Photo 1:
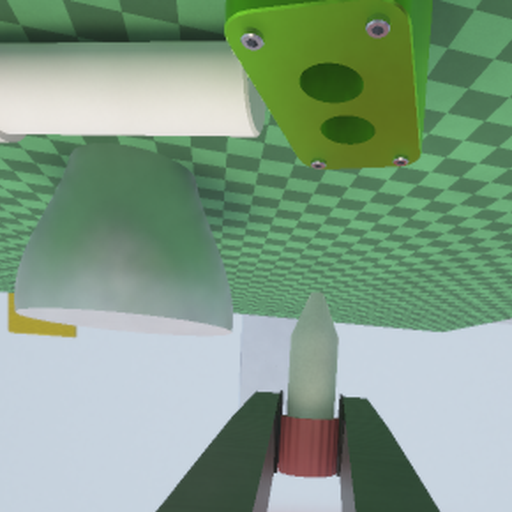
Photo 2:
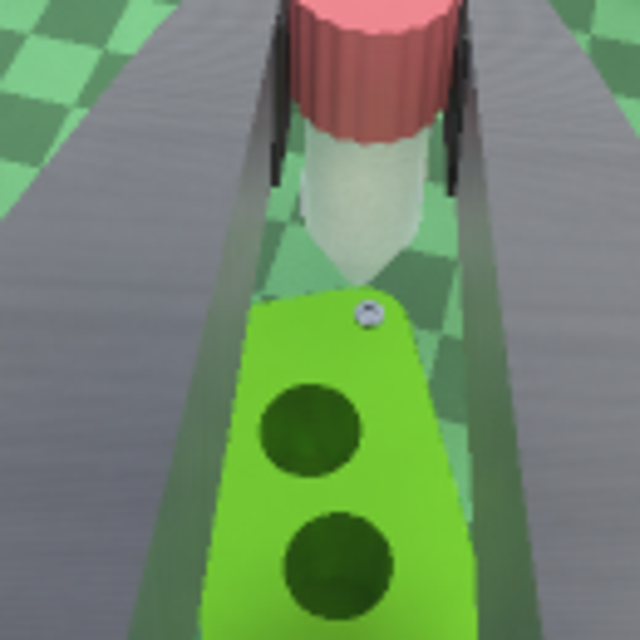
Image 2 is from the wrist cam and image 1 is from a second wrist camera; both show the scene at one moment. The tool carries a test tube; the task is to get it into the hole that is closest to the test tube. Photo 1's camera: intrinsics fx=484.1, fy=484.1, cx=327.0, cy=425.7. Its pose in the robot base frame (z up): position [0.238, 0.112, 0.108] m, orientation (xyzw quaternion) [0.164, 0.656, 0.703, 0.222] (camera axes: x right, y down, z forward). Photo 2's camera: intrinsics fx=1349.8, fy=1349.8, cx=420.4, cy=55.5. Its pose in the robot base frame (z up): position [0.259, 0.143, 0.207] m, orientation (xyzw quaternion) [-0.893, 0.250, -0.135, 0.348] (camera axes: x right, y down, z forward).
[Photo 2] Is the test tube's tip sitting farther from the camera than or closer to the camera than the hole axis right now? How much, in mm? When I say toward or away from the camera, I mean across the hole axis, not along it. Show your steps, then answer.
Photo 2: tip at (358, 273), hole at (310, 429)
Photo 1: tip at (317, 293), hole at (347, 130)
Let g be the gap along the axis, d the offset away from photo 2's camera, and s the offset to the right in photo 2
s ≈ 5.0 mm
In photo 2 it looks 16.1 mm out along the axis: 0.47 g + 0.88 d - 0.03 s = 16.1
In photo 1 it looks 34.2 mm out along the axis: 0.89 g + 0.45 d = 34.2
Solving: g = 39.9 mm, d = -2.8 mm
Answer: 2.8 mm closer
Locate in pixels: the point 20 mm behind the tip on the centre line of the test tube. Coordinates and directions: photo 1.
(312, 375)
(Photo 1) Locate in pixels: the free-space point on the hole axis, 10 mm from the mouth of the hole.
(345, 173)
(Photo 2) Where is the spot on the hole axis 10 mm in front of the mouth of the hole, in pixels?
(310, 390)
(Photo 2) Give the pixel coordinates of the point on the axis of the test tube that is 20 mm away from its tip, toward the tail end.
(365, 155)
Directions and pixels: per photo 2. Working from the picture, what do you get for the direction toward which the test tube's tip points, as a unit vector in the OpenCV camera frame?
[-0.07, 0.69, 0.72]
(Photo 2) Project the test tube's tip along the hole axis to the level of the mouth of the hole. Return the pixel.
(348, 449)
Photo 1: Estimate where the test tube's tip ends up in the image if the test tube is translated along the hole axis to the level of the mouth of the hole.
(327, 123)
